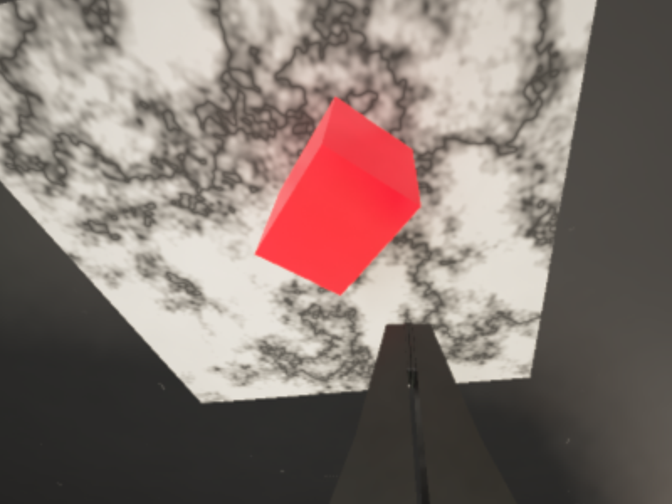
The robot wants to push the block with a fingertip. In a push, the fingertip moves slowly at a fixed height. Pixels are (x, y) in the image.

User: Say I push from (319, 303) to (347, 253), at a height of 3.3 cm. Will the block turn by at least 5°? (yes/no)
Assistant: yes
